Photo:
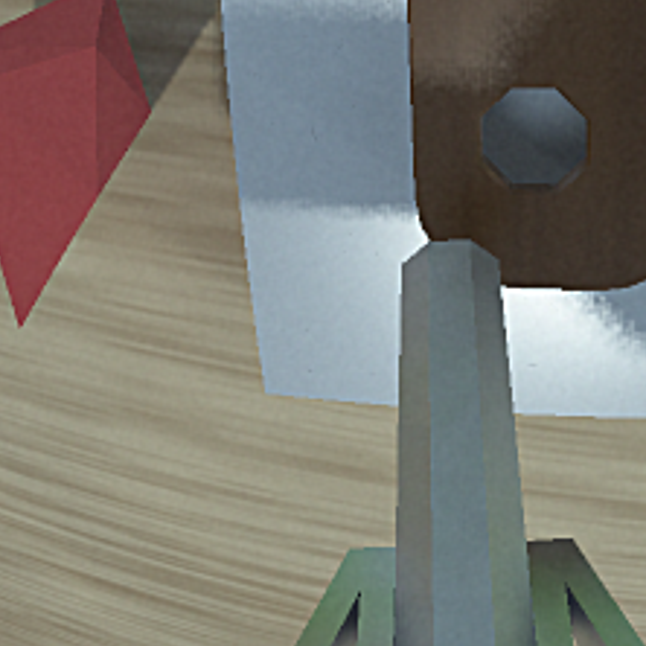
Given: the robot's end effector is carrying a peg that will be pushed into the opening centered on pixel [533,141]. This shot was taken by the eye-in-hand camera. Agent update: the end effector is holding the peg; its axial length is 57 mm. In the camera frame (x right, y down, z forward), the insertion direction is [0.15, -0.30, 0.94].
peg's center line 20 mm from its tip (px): [455, 398]

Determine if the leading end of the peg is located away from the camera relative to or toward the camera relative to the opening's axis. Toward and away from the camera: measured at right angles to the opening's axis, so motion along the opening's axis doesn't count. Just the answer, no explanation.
away

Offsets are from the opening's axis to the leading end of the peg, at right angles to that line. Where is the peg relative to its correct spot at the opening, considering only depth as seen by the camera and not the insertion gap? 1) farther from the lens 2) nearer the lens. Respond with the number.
1

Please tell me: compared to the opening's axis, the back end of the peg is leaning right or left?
right

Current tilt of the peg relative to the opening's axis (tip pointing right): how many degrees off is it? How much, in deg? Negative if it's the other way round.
-14
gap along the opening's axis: 10.2 mm

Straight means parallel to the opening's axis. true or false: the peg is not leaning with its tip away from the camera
true

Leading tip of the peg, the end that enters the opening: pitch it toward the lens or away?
Away
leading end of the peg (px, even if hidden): [450, 273]
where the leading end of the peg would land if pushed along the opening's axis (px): [462, 240]
